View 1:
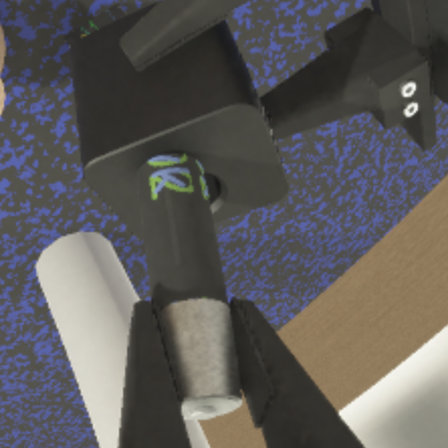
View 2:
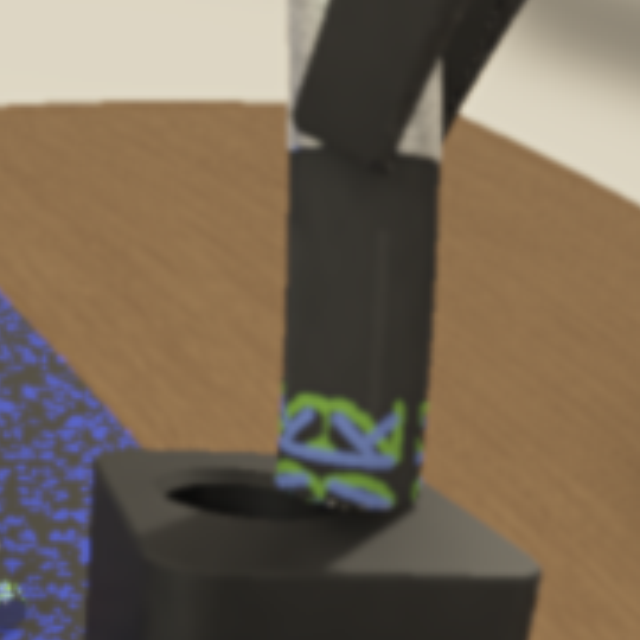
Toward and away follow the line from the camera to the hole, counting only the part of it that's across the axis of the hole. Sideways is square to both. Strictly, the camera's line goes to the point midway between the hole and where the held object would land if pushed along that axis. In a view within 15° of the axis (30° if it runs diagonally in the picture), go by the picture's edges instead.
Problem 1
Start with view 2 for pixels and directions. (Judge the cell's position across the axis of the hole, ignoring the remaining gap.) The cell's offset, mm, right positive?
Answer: 10 mm
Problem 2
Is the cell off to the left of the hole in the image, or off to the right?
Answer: It's off to the right.
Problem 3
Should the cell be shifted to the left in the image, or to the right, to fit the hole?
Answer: It should be shifted to the left.
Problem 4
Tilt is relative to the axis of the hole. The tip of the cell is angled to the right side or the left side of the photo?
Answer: It is angled to the right side.
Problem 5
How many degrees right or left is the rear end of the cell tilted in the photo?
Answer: 2° left.
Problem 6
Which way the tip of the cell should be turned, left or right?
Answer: It should be turned to the left.
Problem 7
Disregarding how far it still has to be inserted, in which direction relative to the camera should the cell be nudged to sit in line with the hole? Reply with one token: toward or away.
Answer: toward
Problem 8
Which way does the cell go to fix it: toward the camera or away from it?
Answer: Toward the camera, 4 mm.
